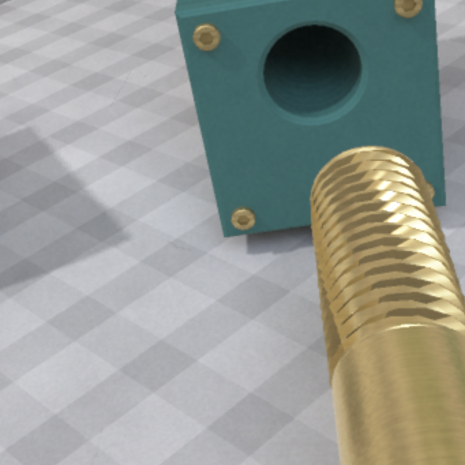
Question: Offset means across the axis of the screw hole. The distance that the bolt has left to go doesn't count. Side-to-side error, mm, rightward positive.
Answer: 5.7 mm

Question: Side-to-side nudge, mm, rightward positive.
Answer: -5.7 mm

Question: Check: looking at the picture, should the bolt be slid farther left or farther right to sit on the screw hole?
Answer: Farther left

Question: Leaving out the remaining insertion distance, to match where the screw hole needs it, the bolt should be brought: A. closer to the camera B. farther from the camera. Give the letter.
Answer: A

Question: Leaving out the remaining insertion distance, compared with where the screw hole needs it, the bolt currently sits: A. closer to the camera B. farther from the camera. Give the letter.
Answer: B
